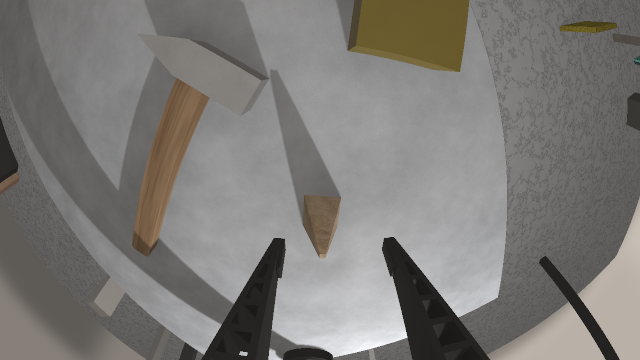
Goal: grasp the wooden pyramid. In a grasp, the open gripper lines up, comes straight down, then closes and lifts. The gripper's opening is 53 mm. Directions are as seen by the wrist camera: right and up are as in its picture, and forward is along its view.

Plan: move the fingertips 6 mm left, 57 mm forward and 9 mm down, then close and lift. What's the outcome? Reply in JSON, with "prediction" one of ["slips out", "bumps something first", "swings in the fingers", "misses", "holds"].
{"prediction": "holds"}

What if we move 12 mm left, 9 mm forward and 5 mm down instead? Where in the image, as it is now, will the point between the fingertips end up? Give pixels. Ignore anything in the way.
(312, 248)

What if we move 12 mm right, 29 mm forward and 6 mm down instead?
(350, 241)

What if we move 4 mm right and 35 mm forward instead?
(337, 231)

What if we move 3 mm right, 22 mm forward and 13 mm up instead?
(336, 214)

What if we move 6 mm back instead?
(335, 248)

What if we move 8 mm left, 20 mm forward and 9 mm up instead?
(319, 221)

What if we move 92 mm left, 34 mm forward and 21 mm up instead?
(203, 199)
